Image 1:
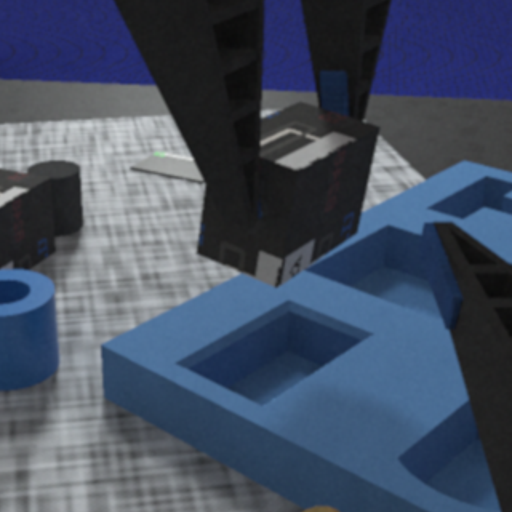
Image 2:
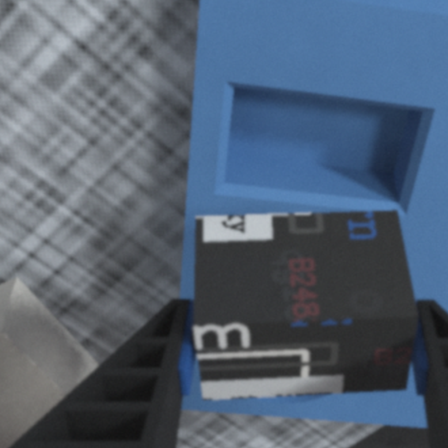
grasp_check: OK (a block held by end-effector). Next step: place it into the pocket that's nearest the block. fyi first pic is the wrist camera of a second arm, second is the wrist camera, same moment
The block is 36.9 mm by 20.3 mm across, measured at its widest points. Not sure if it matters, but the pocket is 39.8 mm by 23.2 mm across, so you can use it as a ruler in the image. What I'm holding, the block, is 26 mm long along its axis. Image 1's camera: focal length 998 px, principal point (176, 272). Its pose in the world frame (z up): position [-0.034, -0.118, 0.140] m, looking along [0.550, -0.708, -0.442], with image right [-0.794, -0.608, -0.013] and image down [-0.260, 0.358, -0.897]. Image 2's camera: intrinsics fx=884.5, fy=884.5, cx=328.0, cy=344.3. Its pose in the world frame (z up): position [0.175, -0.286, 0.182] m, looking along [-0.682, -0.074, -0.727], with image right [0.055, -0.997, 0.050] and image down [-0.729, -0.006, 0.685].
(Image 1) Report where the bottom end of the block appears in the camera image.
(280, 243)
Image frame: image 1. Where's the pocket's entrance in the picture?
(276, 348)
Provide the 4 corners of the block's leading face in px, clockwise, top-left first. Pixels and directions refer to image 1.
(196, 253), (282, 204), (357, 233), (277, 288)
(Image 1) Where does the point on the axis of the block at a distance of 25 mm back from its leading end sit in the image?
(298, 138)
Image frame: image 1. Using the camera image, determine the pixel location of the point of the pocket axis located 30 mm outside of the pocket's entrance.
(281, 235)
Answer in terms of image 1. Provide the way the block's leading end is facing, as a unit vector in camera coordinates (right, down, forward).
[-0.11, 0.87, 0.48]
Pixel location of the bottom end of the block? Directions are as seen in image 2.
(297, 253)
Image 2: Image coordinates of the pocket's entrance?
(321, 152)
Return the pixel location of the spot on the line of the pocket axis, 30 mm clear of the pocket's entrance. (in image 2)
(328, 235)
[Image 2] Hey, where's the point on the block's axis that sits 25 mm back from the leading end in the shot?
(305, 354)
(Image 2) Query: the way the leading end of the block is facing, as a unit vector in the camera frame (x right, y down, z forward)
[-0.08, -0.77, 0.64]
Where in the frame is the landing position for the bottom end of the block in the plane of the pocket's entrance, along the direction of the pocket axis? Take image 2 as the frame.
(293, 165)
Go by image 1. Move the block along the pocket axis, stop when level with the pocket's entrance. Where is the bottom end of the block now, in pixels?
(275, 362)
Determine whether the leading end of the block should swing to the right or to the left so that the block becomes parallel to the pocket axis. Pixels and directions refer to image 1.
right
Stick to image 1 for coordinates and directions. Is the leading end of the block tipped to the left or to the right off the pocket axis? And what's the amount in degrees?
left, 7°
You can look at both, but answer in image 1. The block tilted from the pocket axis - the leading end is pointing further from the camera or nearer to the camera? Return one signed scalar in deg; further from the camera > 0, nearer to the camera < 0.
2
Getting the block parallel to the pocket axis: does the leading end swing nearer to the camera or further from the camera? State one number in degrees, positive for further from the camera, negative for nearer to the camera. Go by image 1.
-2
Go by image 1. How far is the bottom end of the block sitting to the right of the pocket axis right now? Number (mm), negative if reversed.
-0.2
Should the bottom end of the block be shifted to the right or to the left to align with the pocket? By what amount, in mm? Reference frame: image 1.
right, 0.2 mm
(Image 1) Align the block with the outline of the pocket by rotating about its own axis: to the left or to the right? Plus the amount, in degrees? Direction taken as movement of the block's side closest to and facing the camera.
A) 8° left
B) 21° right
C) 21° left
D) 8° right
A
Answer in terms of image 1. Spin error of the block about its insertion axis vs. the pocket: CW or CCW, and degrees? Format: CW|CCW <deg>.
CCW 8
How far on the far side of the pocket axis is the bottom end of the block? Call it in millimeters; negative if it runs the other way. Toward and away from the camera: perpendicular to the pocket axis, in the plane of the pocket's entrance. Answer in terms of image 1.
-6.7
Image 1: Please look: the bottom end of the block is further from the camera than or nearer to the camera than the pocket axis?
nearer
